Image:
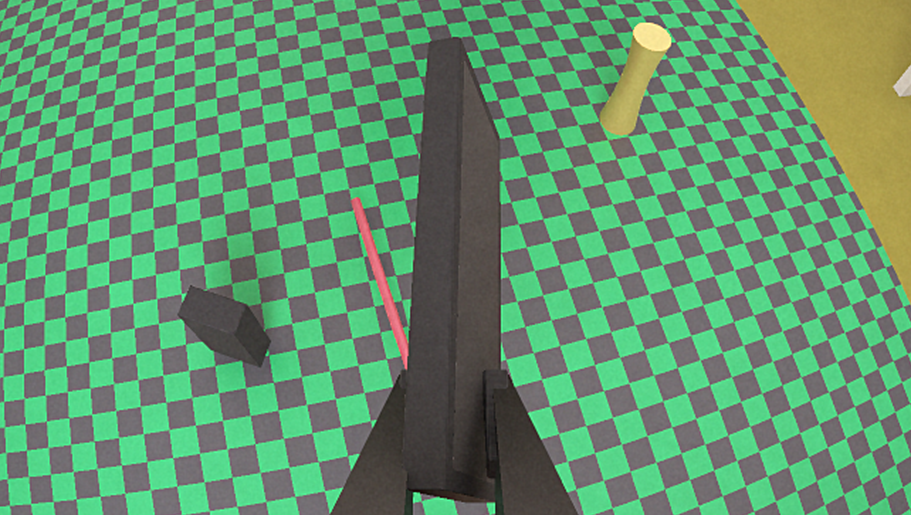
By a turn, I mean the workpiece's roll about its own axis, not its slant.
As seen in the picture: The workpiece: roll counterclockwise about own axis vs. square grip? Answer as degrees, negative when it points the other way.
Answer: 16

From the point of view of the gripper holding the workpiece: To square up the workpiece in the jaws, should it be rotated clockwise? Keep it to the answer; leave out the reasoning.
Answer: Yes

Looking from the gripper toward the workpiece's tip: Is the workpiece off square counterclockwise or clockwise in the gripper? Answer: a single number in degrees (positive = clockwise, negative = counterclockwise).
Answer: -16
